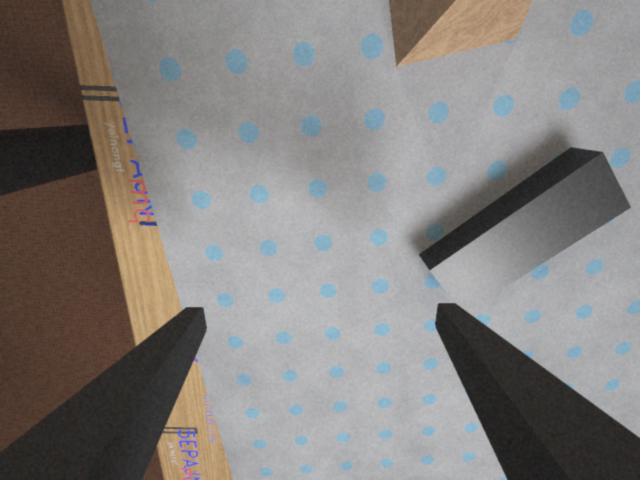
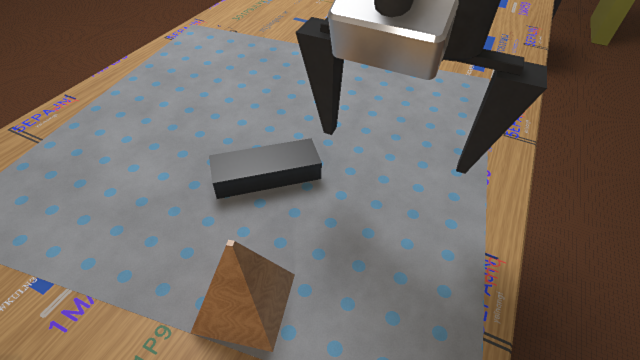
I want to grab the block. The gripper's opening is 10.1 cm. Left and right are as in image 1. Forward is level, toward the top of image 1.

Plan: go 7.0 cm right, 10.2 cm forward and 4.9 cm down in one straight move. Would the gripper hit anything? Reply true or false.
false
